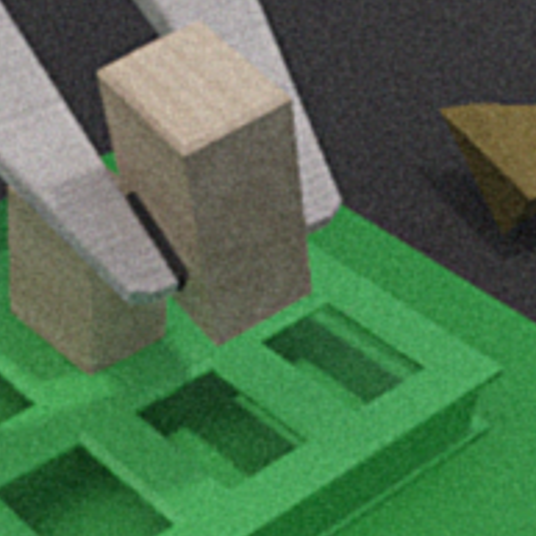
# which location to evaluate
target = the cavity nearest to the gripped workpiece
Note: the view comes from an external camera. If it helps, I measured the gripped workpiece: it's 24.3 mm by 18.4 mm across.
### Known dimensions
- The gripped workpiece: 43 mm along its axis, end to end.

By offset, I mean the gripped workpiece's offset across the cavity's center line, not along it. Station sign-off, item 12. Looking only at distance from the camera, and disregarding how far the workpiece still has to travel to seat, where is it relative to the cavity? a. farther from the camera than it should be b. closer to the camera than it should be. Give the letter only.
a

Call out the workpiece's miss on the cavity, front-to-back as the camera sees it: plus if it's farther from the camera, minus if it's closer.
+1.2 mm

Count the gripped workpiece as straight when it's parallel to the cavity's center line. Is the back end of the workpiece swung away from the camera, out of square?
No

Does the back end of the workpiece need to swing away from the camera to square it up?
Yes

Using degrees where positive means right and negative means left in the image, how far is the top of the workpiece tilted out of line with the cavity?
-9°

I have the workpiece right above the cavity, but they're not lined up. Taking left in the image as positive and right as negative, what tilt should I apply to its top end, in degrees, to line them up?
-9°

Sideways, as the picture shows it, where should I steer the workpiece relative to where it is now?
Further right

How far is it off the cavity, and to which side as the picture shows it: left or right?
1.3 mm to the left

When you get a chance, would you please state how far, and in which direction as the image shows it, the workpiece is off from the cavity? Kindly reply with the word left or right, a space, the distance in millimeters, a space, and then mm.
left 1.3 mm

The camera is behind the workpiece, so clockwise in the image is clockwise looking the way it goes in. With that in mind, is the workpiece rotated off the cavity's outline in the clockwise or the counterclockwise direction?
It's rotated off in the clockwise direction.

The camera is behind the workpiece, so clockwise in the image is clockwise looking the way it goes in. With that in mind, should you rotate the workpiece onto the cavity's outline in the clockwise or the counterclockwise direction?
Rotate it in the counterclockwise direction.
